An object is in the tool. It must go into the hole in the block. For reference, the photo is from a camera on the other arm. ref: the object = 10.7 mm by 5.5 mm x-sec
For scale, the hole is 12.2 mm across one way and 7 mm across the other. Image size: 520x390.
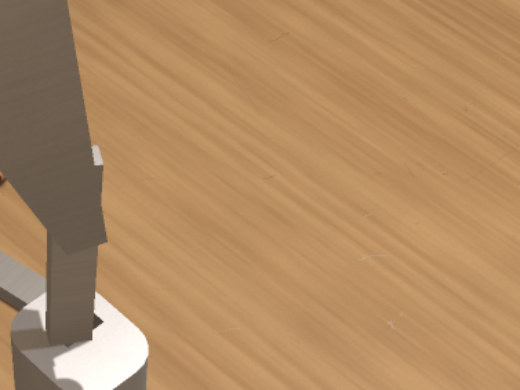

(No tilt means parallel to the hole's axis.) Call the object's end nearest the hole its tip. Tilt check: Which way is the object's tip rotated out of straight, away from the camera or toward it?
The tip is rotated 2° away from the camera.
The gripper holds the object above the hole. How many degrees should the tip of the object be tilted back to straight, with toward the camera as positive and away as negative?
+2°
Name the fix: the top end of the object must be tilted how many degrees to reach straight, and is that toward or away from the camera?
2 degrees away from the camera
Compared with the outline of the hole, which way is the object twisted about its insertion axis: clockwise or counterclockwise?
It's twisted clockwise.
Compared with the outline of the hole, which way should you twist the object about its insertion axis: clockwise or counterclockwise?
Twist it counterclockwise.
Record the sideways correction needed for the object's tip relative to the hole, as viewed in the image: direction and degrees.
Right, 2°
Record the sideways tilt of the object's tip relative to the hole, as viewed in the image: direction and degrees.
Left, 2°
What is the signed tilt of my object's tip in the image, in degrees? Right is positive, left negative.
-2°
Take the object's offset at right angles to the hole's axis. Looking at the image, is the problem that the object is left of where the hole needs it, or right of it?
It's left of it.
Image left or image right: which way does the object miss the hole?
Image left
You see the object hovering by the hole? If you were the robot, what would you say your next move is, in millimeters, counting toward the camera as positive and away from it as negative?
-2.7 mm
